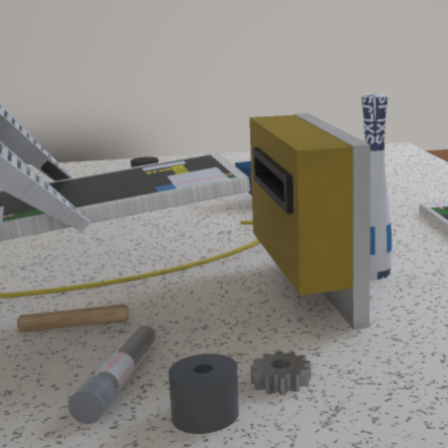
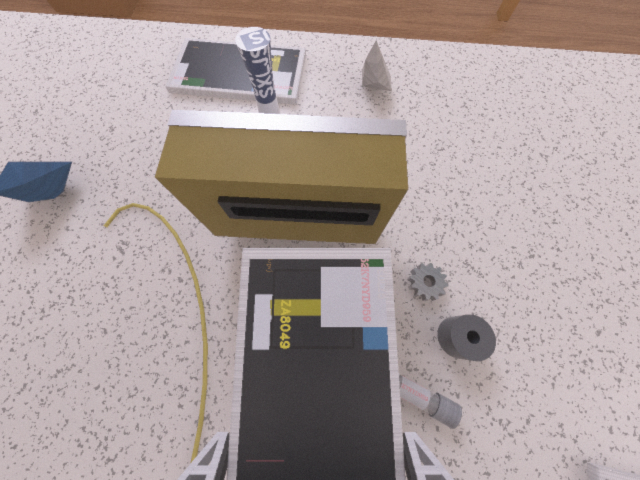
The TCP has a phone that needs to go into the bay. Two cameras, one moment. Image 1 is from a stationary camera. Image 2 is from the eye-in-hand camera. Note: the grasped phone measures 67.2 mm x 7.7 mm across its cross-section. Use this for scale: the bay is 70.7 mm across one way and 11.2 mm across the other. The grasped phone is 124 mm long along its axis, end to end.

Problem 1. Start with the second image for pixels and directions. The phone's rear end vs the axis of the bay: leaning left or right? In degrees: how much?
3 degrees right
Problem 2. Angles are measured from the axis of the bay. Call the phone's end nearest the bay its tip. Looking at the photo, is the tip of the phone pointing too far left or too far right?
It's pointing too far left.
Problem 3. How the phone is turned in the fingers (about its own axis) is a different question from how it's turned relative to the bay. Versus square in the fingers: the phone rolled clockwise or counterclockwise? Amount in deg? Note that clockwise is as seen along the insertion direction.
0 degrees
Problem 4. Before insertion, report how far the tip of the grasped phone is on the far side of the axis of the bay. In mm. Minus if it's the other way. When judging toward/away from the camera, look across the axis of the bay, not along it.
-8.6
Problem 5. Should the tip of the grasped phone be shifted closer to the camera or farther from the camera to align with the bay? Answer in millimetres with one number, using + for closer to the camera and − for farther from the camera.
-8.6
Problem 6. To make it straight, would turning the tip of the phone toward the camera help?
No
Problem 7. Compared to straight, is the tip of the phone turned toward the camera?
Yes
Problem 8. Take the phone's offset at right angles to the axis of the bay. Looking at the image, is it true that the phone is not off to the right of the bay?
No
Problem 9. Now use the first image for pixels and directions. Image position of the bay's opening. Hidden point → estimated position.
[268, 178]
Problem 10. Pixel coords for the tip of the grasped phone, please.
[232, 170]
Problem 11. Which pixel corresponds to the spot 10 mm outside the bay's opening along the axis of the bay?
[250, 179]
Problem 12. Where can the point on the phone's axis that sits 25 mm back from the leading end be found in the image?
[185, 179]
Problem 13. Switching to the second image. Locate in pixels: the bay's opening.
[299, 214]
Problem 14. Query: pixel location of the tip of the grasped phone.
[316, 249]
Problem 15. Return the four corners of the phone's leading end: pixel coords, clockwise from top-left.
[241, 248], [391, 248], [387, 251], [246, 251]
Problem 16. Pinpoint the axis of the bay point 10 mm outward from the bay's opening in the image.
[298, 232]
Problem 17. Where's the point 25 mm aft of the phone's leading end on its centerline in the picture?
[316, 305]
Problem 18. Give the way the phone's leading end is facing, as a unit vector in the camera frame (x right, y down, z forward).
[0.00, -0.97, 0.24]
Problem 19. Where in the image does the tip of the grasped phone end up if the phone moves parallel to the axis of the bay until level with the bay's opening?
[319, 208]
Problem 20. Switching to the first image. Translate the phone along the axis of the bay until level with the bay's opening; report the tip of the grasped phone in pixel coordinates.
[272, 167]
